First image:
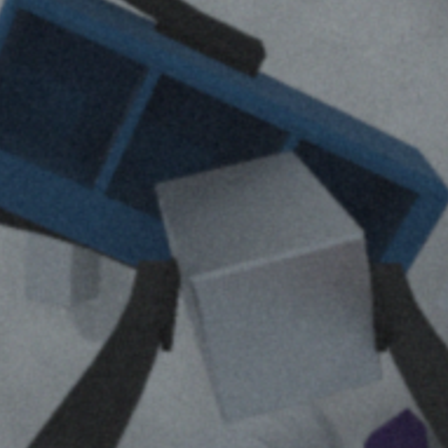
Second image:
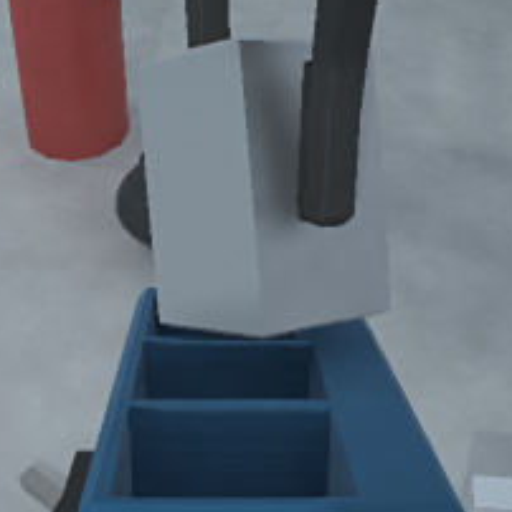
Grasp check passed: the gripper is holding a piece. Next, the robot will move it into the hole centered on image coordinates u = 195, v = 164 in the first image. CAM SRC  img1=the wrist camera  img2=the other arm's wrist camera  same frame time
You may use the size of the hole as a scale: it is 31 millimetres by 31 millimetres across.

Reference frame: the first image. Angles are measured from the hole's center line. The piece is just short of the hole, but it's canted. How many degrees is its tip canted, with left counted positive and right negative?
+9°
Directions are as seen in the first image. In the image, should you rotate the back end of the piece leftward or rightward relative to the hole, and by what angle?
Leftward, 9°
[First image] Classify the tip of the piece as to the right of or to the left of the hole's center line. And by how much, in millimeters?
right, 8 mm
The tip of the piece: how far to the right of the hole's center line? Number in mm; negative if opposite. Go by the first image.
8
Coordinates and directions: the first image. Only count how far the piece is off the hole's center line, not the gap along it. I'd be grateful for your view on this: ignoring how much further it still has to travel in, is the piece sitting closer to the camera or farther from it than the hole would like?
farther
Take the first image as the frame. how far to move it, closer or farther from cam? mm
closer, 14 mm
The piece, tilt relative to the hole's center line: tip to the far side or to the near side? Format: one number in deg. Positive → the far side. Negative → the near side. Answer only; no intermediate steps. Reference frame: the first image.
1
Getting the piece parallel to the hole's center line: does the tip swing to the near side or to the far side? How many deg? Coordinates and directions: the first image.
near side, 1 deg
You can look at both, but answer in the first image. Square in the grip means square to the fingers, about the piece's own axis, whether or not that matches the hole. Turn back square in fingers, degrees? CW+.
+12°
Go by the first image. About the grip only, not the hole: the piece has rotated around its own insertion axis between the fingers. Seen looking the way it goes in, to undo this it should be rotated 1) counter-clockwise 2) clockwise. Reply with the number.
2
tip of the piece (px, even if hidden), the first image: (236, 229)
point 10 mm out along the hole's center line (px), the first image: (195, 179)
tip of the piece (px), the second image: (274, 319)
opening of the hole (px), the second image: (228, 367)
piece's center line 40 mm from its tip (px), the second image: (256, 100)
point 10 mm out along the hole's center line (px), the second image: (229, 311)
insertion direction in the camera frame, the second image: [0.00, 0.94, 0.34]
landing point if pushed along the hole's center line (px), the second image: (273, 342)
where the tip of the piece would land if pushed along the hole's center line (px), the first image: (235, 221)
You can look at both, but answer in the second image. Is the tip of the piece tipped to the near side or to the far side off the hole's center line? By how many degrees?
near side, 7 deg
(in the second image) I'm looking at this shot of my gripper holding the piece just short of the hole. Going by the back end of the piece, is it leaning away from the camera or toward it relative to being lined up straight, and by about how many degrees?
Away from the camera, 7°
